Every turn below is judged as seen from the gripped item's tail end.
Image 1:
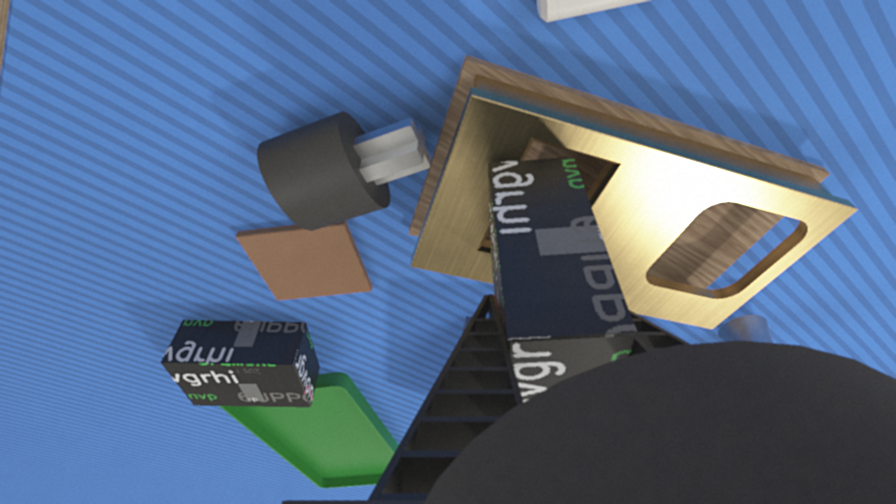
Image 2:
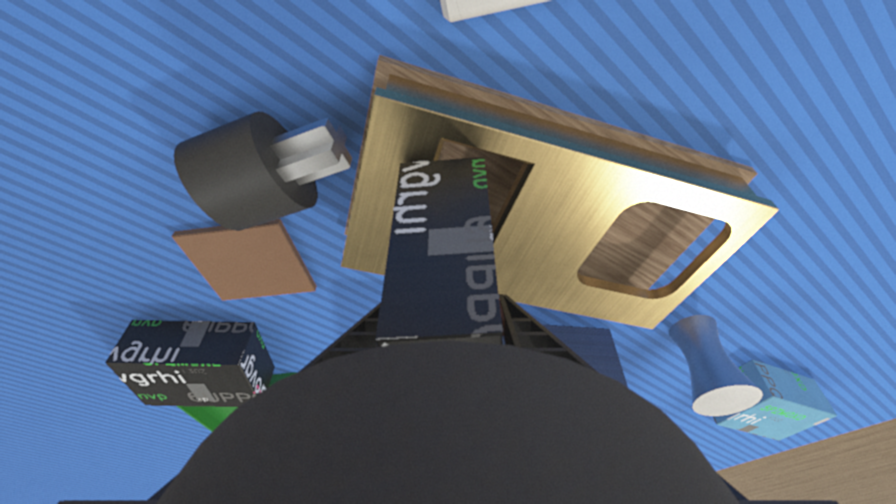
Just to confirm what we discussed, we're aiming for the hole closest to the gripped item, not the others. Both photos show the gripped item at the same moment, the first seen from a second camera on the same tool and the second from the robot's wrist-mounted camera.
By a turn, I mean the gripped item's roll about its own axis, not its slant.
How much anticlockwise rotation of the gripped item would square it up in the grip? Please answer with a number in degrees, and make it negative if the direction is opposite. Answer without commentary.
-5.3
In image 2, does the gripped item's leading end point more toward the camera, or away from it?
Away
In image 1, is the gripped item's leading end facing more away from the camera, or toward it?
Away
